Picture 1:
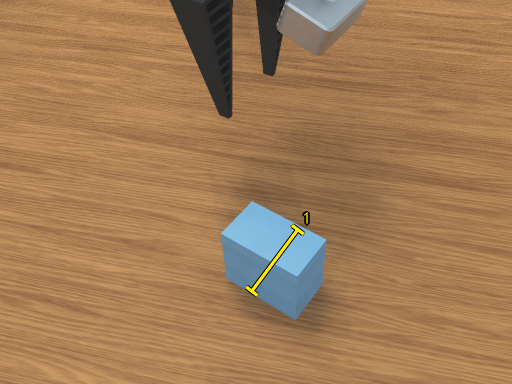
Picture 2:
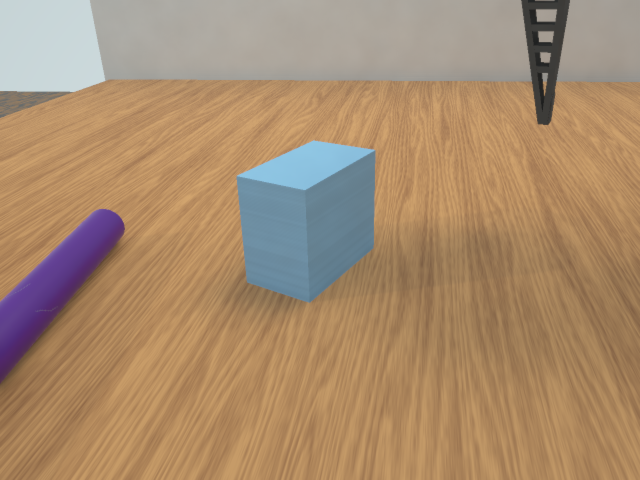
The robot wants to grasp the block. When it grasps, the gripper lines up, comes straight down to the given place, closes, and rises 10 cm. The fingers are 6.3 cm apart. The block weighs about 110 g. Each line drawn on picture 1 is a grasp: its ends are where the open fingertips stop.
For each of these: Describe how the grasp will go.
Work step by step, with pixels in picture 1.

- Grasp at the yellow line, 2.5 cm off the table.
Open fingertips: [251, 291] and [297, 229]
Way in: clear.
The fingers overlap it by 2.8 cm from their tips.
Width at the pads: 3.5 cm
Once gripped, the pads press on it head-on.
Weight: about 110 g
Center of mass: [273, 260], 0.1 cm horizontally from the middle of where it's gripped
The pads can hold that.
Answer: It's held firmly, and lifts cleanly.
